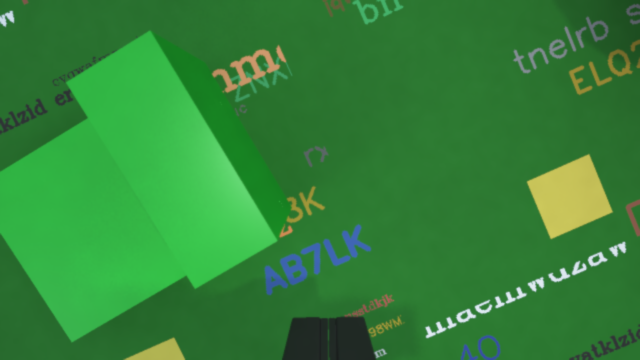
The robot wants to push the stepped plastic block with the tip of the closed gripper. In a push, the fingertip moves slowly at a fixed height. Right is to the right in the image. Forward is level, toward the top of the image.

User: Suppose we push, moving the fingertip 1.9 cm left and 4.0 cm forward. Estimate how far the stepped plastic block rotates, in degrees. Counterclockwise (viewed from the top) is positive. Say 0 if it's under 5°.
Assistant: 18

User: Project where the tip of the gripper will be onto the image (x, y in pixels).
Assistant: [259, 190]

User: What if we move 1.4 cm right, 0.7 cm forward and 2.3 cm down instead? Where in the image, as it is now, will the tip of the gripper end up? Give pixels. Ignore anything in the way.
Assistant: [371, 284]

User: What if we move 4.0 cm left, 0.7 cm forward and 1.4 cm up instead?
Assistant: [173, 327]
